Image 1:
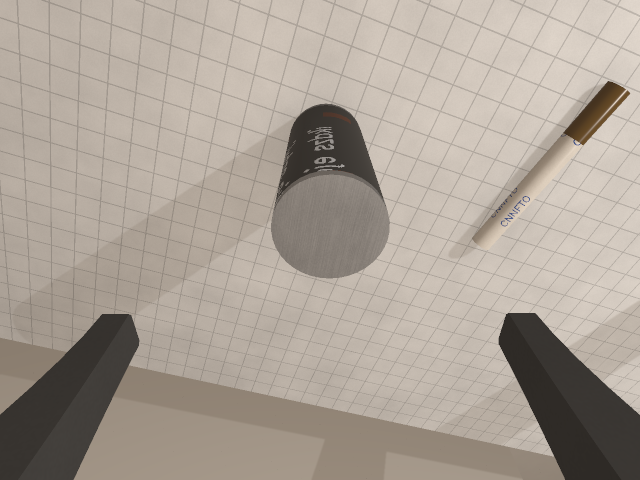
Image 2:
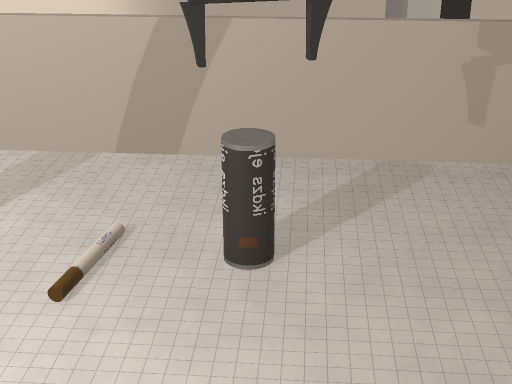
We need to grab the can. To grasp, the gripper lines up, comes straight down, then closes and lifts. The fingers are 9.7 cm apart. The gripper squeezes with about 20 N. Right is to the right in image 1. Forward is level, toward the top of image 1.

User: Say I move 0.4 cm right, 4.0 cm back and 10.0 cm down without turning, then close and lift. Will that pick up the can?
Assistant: No

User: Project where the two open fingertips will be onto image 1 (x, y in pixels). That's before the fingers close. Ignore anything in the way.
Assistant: (235, 250) and (417, 250)

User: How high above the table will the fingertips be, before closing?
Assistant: 11.0 cm
